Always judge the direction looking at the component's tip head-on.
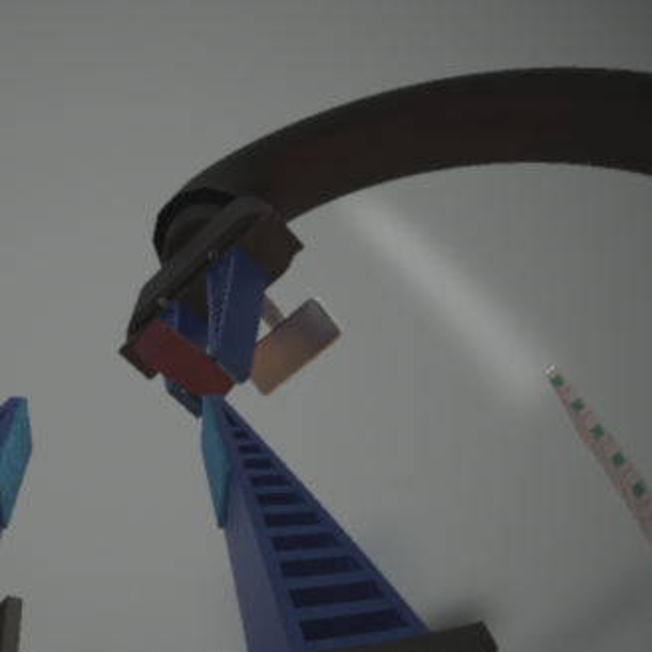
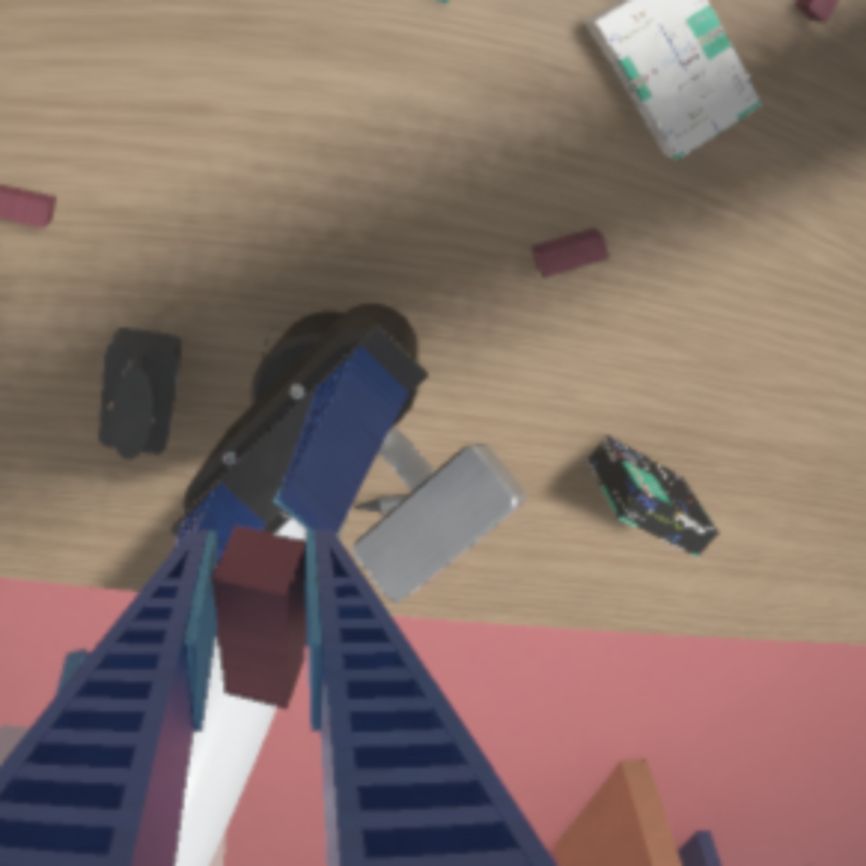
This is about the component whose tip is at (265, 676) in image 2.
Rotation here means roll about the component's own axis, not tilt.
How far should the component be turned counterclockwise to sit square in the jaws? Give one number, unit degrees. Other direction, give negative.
-17
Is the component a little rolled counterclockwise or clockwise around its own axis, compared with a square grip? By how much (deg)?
Counterclockwise, 17°
